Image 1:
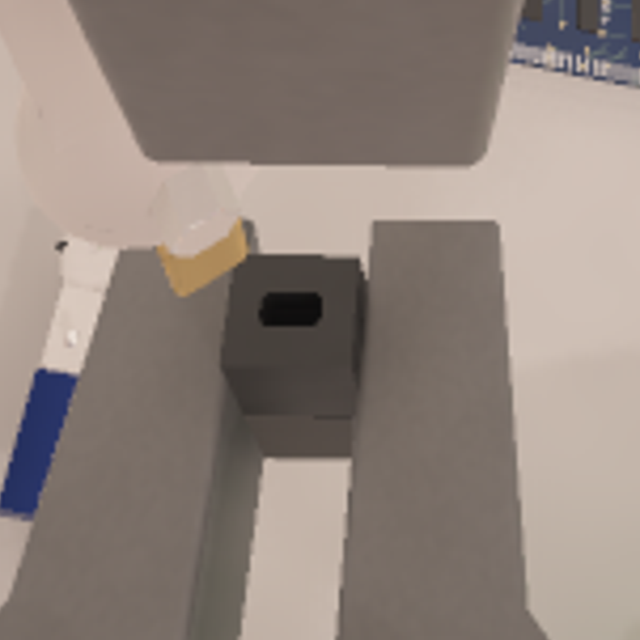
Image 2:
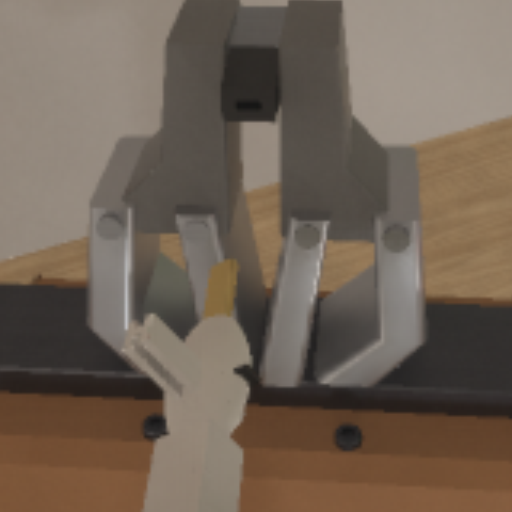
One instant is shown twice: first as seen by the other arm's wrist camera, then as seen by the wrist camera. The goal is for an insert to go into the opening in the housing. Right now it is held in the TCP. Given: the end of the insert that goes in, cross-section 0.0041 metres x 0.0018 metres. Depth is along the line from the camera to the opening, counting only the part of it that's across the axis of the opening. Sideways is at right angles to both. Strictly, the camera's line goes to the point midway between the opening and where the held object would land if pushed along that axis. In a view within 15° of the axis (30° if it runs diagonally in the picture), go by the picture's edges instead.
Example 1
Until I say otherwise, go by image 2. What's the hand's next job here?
Twist the insert 32 degrees clockwise, as seen from its rear end. Move the insert 0.9 mm left and 5.7 mm closer to the camera. Then slide it straight in.
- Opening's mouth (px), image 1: (290, 309)
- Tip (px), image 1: (208, 261)
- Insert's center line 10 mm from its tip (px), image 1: (182, 186)
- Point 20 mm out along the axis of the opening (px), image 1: (249, 197)
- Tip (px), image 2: (224, 266)
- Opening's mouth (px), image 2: (248, 105)
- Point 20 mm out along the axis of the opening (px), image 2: (231, 194)
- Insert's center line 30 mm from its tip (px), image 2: (196, 469)
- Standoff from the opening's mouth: 27.9 mm
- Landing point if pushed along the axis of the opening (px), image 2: (248, 133)
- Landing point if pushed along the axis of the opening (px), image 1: (276, 412)
